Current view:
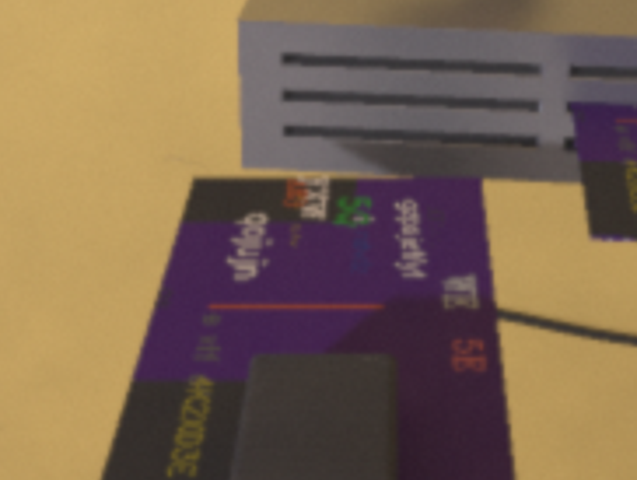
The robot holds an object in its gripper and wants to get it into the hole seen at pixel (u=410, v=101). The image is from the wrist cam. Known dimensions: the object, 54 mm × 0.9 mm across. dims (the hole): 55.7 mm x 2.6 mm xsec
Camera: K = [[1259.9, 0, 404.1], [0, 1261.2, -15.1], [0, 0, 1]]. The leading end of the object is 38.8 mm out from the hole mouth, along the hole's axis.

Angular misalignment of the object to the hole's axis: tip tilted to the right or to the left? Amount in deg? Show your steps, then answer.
Tip at (337, 178)
50 mm back along its center line: (321, 347)
If it were straight, that would be at (300, 344)
The difference has a component of 20.9 px to the right
At about 6.65 px/mm, that's 20.9 / 6.65 = 3.1 mm
Its back end leans asin(3.1 / 50) = 4° that way, so its tip points to the left
Answer: 4 deg left
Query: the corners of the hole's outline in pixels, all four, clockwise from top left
(282, 91), (540, 101), (539, 112), (282, 101)
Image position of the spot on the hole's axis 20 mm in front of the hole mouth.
(404, 145)
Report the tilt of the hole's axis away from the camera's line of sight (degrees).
26
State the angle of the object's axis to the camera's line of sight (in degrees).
30
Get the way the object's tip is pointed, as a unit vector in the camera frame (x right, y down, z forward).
[0.00, -0.36, 0.93]
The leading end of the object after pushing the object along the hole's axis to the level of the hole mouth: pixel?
(357, 89)
